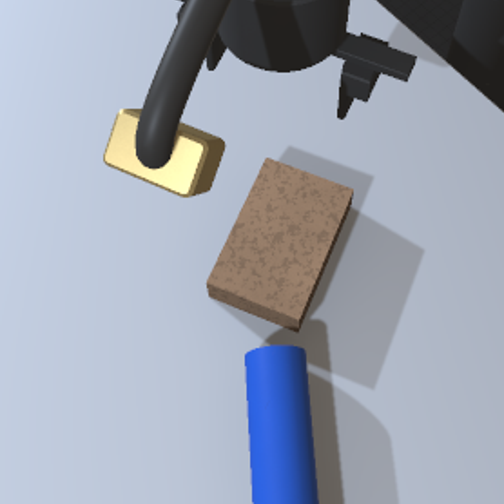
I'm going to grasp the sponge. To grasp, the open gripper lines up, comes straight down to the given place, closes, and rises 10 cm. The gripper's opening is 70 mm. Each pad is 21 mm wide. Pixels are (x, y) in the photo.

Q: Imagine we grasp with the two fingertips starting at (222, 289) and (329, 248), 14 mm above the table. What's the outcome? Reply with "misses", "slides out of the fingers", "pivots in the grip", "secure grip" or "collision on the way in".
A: collision on the way in
